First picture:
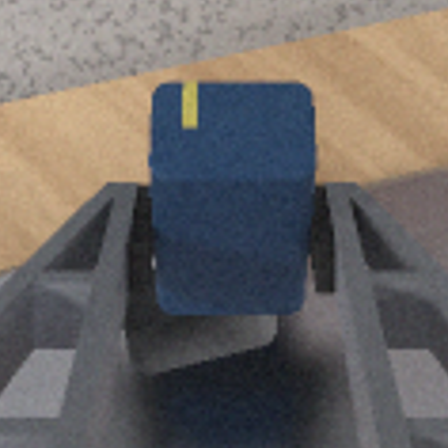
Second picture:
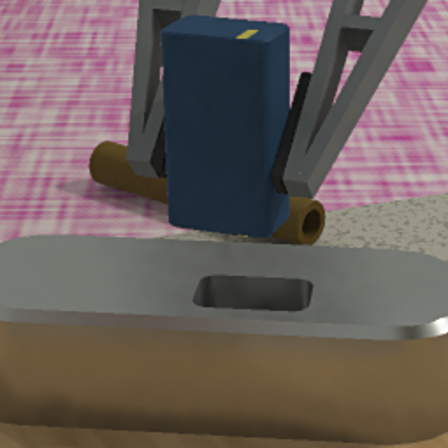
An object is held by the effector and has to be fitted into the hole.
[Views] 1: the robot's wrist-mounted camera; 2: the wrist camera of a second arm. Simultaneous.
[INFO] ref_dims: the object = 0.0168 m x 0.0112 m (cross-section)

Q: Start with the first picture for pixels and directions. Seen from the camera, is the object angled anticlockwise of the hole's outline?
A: No
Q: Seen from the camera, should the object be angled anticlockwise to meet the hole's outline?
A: Yes
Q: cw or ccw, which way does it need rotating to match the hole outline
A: ccw
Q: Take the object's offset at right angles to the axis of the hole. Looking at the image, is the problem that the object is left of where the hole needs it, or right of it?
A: It's right of it.
